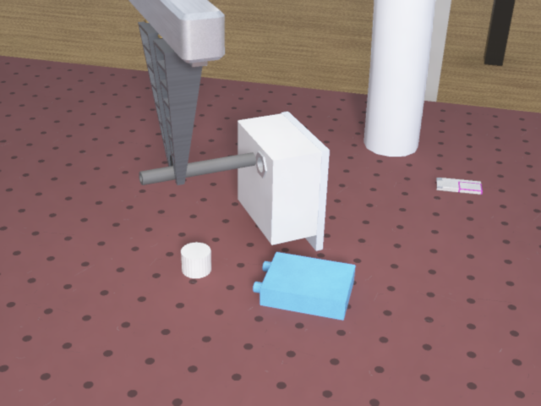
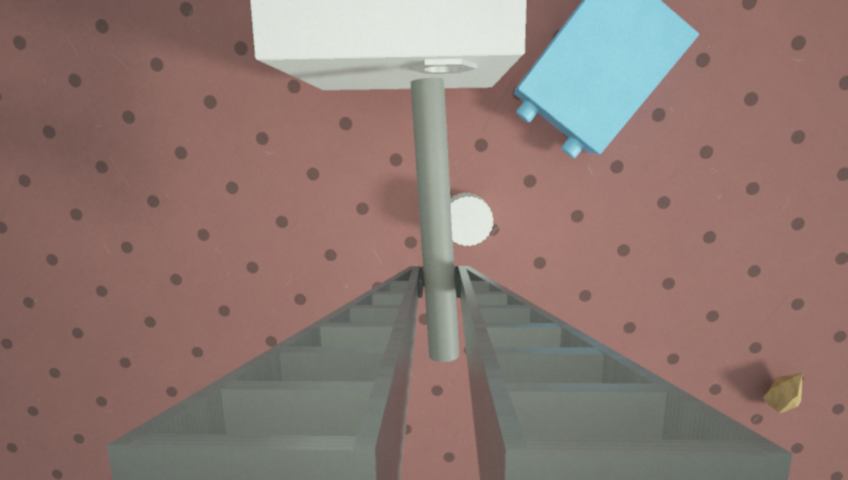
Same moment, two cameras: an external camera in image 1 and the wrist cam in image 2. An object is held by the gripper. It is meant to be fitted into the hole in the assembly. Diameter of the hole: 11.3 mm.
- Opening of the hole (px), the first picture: (260, 164)
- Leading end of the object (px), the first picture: (253, 159)
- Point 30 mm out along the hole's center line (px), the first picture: (222, 171)
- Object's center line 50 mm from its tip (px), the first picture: (191, 169)
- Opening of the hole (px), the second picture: (442, 69)
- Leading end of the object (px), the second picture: (427, 80)
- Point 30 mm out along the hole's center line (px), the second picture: (443, 168)
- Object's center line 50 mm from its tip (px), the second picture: (437, 244)
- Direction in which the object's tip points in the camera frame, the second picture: [-0.07, -0.98, -0.18]
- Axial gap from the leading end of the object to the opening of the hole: 3.7 mm
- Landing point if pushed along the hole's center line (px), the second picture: (426, 67)
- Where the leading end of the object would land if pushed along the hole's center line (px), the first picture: (257, 158)

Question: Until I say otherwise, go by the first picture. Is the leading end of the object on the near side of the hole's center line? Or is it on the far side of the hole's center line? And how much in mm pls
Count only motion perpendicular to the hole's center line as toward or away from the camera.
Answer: Far side, 2.5 mm

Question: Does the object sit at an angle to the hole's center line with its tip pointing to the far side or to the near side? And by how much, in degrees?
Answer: Far side, 4°

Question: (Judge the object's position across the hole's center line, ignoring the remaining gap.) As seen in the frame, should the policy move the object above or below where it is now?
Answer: Below

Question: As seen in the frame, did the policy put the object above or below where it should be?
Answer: Above
